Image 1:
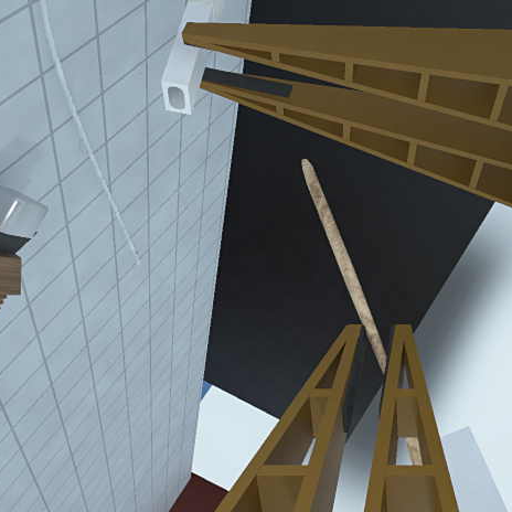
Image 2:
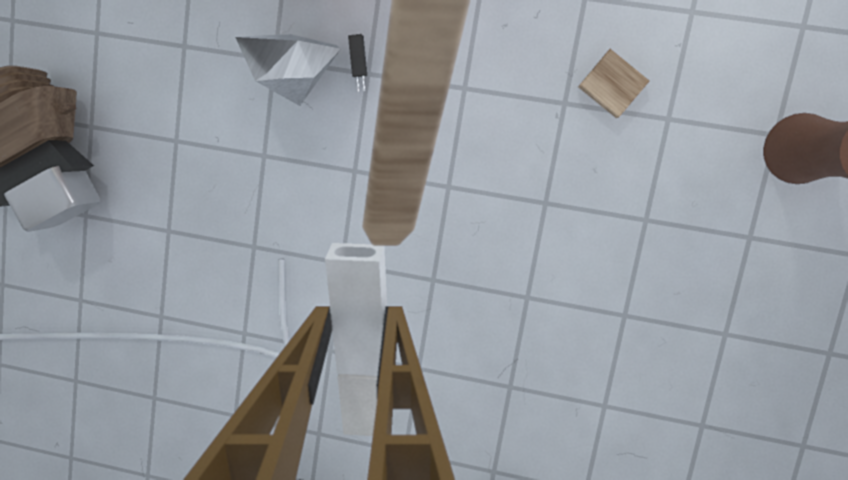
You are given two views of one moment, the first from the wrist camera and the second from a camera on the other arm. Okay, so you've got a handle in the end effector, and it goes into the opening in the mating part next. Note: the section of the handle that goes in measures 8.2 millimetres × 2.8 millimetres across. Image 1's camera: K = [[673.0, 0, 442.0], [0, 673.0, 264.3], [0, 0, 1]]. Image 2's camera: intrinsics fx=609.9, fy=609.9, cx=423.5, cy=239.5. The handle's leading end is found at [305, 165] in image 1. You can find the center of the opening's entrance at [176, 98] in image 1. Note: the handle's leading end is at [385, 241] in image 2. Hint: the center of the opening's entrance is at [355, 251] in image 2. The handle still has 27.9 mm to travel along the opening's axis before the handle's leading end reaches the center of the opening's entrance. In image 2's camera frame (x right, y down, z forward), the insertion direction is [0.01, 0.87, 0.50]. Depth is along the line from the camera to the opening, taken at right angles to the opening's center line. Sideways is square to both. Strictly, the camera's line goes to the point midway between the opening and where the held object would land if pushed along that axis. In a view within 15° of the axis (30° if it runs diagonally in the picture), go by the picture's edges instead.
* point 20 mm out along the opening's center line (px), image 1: [160, 148]
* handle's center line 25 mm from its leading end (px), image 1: [330, 228]
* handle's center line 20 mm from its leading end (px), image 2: [402, 152]
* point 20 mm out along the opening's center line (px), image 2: [349, 176]
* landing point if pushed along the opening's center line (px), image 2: [392, 375]
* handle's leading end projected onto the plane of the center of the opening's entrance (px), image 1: [318, 92]
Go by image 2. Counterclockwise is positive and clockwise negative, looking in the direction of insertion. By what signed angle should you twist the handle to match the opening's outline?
-15°
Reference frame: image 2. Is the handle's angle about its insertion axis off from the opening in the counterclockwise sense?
Yes.
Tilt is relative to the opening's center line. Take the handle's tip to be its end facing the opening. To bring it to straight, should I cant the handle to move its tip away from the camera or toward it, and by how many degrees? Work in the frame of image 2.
Tip toward the camera, 24°
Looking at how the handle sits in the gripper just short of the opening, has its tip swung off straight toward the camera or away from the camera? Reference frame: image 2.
Its tip has swung 24° away from the camera.
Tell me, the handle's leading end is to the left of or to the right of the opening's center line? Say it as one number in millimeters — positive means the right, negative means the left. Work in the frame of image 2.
+6.0
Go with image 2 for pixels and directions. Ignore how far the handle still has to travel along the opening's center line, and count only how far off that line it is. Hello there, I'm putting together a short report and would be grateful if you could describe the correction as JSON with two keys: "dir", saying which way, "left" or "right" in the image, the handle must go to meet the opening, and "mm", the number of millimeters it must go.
{"dir": "left", "mm": 6.0}
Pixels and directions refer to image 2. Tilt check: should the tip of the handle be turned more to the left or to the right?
right
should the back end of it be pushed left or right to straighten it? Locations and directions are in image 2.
left
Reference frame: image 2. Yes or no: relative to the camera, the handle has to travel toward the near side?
No
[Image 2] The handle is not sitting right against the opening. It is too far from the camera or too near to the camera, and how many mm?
Too near to the camera, by 44.6 mm.
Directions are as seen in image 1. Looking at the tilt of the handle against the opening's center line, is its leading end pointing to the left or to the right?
left
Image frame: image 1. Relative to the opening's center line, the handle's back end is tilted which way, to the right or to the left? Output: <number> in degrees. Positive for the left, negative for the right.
-19
